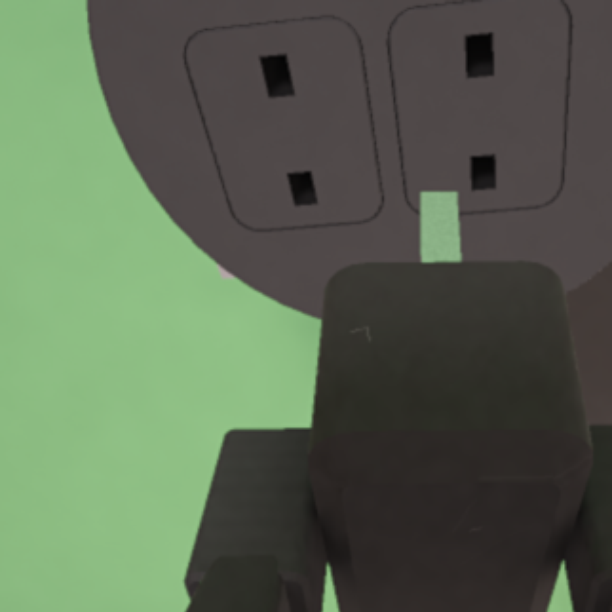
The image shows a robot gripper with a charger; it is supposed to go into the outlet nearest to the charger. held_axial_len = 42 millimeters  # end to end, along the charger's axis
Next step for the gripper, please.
Swing the charger's tail end 5° closer to the camera, pivoting on its leading end. Twist it 5° counterclockwise, as seen from its tail end. Shift the charger 8 mm right and 8 mm farther from the camera. Then guide it straight in.
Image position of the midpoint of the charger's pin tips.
x=436, y=287
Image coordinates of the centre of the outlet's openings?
x=481, y=117
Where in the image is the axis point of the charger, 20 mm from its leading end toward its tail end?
x=440, y=409
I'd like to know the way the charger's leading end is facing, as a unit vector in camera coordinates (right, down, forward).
[0.00, -0.80, 0.59]
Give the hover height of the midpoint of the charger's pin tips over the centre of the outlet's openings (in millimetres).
62
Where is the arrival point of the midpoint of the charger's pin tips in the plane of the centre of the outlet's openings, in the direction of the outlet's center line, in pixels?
x=432, y=79
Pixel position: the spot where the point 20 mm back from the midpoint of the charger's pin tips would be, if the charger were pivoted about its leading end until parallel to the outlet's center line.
x=439, y=398
